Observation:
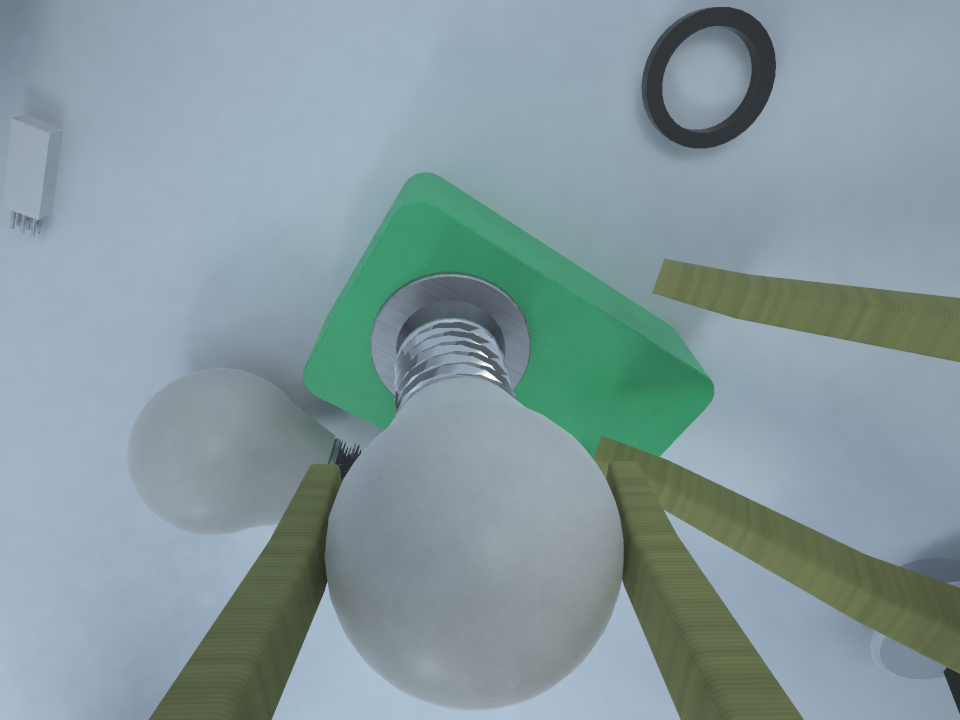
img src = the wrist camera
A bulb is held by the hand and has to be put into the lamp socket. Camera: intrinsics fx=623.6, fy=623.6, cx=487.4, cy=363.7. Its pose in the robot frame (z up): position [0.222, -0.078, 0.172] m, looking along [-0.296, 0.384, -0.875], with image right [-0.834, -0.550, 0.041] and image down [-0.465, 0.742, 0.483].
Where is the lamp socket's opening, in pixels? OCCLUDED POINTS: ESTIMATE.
[451, 350]

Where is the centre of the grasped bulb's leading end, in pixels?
[449, 363]

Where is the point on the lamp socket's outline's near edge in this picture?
[452, 300]

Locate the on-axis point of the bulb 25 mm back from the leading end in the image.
[458, 428]

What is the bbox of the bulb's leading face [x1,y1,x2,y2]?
[399, 319, 498, 403]

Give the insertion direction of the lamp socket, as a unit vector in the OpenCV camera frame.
[-0.04, -0.48, 0.87]

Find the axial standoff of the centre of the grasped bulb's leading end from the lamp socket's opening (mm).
9.0

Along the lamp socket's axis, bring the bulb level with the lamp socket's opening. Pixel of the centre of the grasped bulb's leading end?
[449, 345]

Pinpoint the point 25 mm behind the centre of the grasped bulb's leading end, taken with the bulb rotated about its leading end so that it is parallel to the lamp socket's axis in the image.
[447, 422]

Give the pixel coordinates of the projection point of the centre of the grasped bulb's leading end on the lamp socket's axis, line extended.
[450, 368]

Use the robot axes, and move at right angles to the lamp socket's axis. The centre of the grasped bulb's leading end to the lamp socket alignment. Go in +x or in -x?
-x

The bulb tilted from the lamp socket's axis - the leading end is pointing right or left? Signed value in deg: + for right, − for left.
-5

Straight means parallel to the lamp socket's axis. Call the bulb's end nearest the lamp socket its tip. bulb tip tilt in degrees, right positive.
-5

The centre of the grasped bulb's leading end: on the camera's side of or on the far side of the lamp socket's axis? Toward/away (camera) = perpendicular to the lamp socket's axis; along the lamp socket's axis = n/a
camera's side

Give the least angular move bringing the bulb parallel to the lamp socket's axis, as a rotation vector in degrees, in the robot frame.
[0, 6, 0]

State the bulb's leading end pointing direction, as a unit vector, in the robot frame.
[0.11, 0.00, -0.99]

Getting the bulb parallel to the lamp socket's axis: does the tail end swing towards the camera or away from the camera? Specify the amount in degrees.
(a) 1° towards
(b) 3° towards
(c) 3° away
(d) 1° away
b
